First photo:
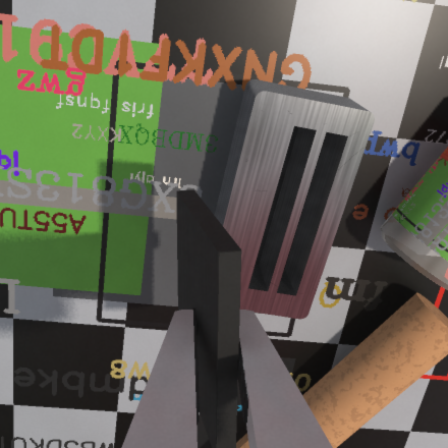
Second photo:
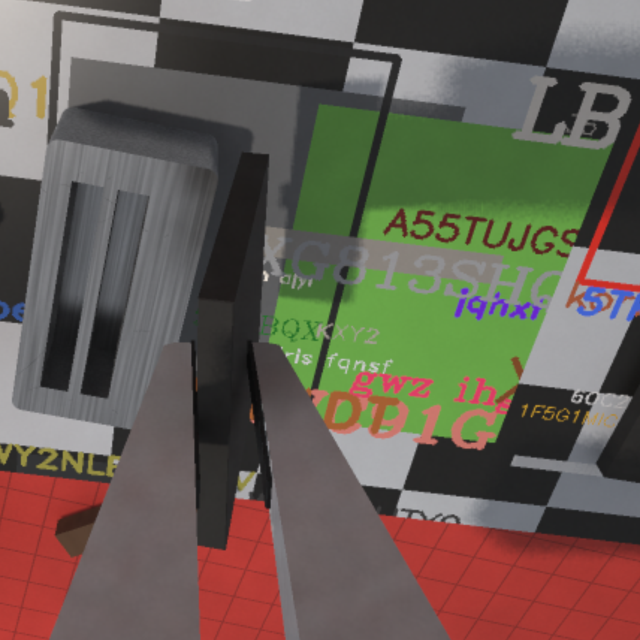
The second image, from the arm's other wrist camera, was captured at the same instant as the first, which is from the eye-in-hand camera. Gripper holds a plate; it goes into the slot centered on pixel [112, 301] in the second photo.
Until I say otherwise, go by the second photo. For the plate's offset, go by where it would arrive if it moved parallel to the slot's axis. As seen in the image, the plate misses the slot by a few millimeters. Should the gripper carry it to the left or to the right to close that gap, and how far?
To the left, 29.5 mm
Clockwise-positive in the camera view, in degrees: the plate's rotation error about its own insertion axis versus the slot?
-11°
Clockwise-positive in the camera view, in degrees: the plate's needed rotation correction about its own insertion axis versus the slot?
11°
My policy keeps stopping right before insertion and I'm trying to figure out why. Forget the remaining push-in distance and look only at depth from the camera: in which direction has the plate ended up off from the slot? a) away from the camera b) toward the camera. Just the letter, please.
b
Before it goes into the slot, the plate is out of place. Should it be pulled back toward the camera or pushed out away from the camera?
Pushed out
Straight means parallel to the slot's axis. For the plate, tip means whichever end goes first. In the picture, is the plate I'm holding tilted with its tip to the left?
No
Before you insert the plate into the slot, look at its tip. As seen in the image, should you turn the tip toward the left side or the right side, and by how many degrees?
The left side, 10 degrees
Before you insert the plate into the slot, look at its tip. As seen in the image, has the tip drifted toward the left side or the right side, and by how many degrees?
The right side, 10 degrees
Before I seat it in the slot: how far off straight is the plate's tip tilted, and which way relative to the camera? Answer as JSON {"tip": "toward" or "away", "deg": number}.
{"tip": "toward", "deg": 5}
